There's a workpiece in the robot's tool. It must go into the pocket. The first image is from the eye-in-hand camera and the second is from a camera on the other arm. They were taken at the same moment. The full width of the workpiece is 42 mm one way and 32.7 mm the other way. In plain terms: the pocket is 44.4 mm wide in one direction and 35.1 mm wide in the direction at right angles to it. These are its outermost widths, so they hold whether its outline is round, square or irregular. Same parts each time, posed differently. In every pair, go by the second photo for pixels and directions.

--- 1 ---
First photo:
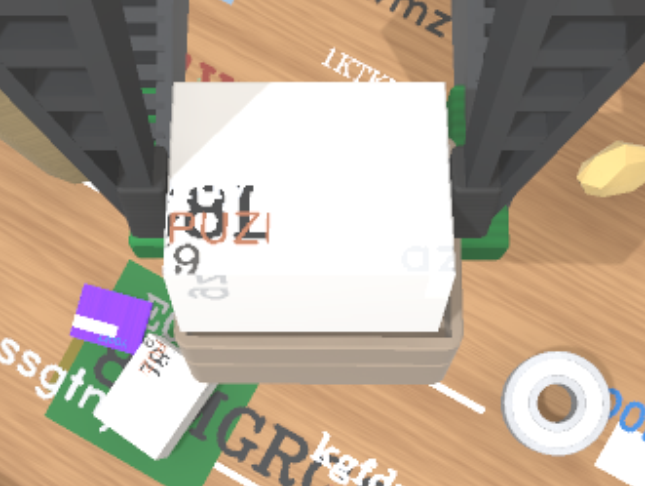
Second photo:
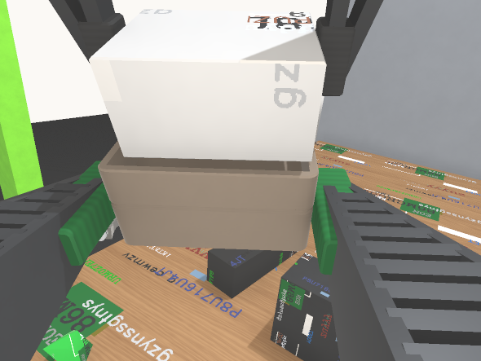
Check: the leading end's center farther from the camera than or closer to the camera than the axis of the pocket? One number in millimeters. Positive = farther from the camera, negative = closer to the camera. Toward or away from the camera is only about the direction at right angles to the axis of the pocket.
1.3
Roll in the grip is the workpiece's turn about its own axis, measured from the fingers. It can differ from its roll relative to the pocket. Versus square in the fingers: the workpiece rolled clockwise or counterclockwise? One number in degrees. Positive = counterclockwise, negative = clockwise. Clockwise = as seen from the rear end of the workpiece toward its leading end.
0
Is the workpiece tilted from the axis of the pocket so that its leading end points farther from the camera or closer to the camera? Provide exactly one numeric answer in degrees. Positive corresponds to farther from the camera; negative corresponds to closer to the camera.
5
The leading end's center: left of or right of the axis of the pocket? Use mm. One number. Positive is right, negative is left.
1.9
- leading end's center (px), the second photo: (225, 122)
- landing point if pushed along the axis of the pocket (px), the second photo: (225, 128)
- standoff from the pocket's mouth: 1.7 mm

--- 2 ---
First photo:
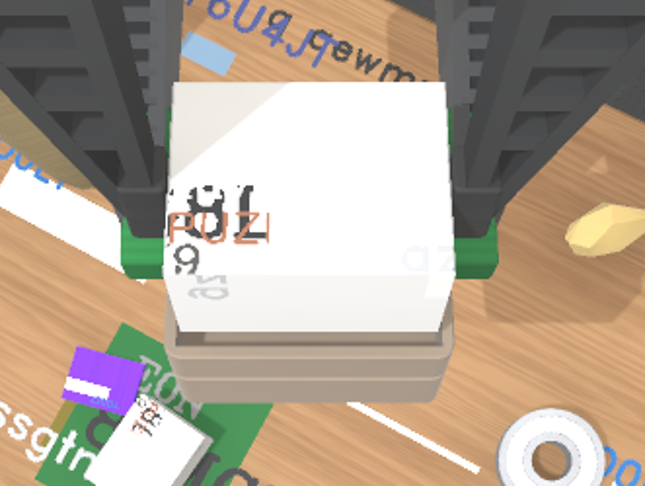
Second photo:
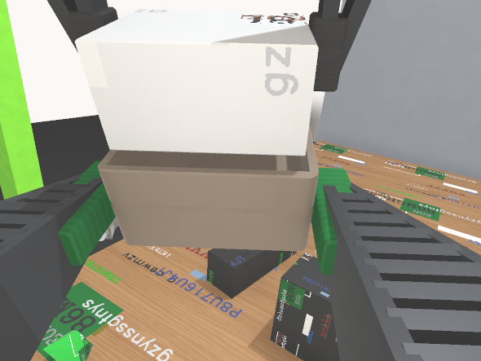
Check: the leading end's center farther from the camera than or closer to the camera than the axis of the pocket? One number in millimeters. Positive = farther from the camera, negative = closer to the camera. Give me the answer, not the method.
0.0
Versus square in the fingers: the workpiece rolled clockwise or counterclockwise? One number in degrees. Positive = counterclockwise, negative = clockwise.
0
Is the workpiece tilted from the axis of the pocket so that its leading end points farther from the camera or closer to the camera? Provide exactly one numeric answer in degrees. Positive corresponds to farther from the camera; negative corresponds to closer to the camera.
0
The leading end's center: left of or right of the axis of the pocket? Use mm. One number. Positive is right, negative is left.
0.0
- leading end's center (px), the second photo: (217, 120)
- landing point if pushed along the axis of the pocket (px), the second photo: (218, 130)
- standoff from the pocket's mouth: 2.9 mm
